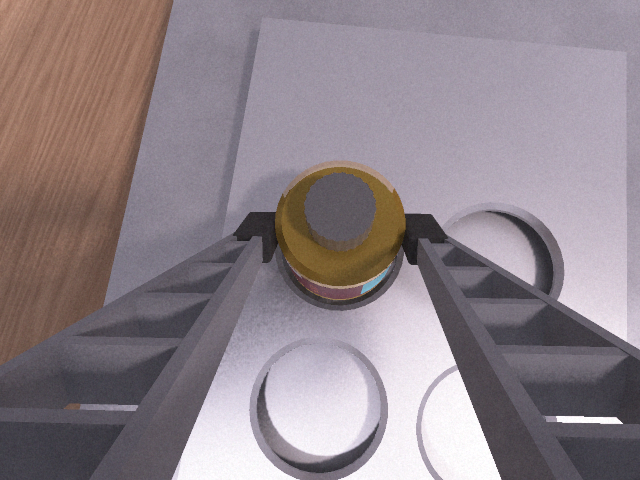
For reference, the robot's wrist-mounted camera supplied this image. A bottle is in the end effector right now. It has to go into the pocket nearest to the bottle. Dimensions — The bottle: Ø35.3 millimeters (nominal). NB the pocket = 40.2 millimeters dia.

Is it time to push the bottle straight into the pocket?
Yes. It's lined up and straight, so push it straight in.
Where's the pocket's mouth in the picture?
(339, 245)
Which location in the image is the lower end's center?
(339, 248)
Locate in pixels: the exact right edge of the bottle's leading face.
(386, 247)
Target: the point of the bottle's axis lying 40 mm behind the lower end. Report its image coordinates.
(339, 215)
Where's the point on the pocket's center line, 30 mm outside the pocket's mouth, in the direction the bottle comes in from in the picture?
(339, 222)
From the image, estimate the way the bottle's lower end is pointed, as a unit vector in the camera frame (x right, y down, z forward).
[0.03, 0.23, 0.97]
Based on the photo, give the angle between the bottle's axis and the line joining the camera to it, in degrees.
12.3°
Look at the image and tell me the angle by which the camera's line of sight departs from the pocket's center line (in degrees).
12.8°
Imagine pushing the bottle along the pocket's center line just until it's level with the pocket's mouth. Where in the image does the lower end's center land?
(339, 250)
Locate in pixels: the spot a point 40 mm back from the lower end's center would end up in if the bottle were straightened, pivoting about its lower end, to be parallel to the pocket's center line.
(339, 214)
